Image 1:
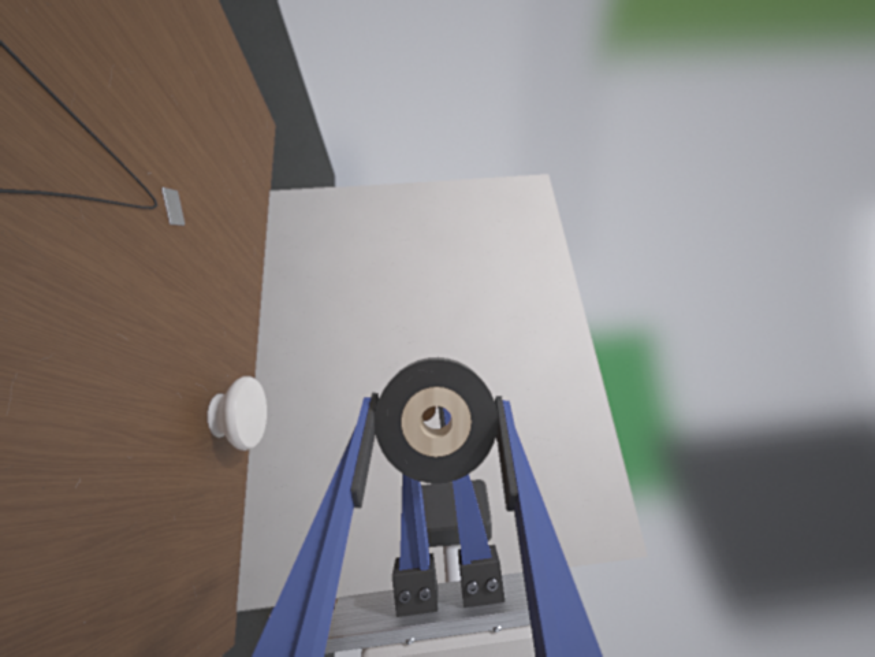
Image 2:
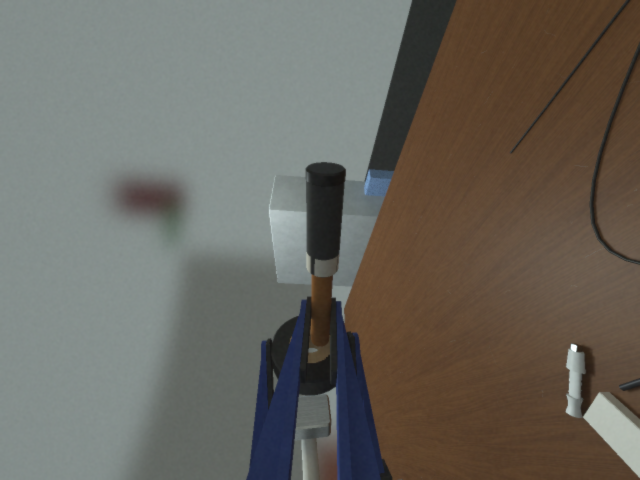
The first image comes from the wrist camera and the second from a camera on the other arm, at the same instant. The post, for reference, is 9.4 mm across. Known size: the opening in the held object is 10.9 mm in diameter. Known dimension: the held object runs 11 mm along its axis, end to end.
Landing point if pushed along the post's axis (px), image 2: (311, 341)
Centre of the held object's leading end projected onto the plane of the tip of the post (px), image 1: (436, 413)
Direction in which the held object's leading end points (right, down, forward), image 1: [-0.01, -0.01, 1.00]
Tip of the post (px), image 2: (320, 338)

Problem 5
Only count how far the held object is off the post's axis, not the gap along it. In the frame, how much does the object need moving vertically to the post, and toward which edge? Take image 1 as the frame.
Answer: 1.5 mm, toward the top edge

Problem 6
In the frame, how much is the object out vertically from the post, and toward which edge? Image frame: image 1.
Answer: 1.5 mm, toward the bottom edge
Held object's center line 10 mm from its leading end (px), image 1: (436, 420)

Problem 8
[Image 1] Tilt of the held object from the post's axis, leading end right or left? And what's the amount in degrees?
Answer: 0°
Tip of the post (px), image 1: (423, 409)
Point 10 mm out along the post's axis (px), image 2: (319, 350)
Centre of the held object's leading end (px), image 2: (311, 343)
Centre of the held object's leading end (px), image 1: (436, 413)
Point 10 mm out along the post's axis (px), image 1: (422, 415)
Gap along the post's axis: 1.0 mm

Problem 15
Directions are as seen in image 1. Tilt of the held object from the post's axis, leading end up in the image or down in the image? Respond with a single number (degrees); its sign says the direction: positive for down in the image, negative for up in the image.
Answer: 0
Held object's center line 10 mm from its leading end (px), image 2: (311, 355)

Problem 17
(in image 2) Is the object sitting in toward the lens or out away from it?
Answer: in

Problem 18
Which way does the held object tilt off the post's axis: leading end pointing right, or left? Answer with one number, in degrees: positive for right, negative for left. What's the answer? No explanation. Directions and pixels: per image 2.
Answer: 0
